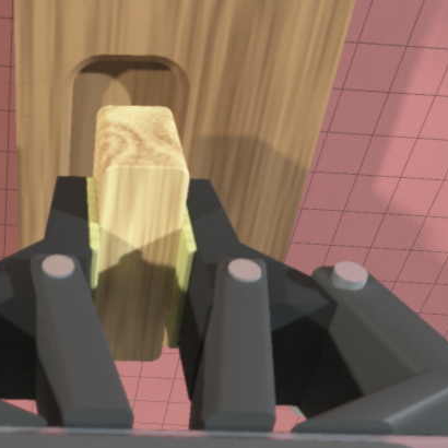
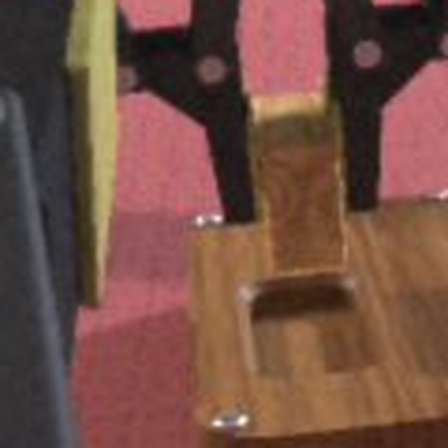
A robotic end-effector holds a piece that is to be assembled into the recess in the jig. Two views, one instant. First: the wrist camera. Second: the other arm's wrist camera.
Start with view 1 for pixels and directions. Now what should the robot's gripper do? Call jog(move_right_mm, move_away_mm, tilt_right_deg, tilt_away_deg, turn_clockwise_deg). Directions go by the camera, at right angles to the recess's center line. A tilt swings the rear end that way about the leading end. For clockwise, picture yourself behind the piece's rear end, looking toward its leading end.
jog(-0.6, 2.9, 0, 0, 0)
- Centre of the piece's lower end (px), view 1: x=125, y=205
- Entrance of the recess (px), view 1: x=119, y=176
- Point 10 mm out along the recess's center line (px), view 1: x=122, y=201
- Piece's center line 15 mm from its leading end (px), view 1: x=131, y=252
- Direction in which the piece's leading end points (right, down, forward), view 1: [0.02, -0.61, 0.79]
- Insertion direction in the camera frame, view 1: [0.02, -0.61, 0.79]
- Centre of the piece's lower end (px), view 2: x=300, y=232
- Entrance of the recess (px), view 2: x=308, y=321
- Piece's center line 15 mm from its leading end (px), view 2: x=292, y=153
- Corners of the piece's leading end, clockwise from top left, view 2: x=257, y=205, x=325, y=198, x=348, y=263, x=271, y=272
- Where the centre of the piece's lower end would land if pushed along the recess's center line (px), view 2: x=307, y=315
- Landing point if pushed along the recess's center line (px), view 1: x=120, y=164

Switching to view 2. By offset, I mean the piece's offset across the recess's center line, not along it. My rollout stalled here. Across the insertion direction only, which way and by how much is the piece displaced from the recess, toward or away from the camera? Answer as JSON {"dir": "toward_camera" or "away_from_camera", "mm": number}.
{"dir": "away_from_camera", "mm": 3}
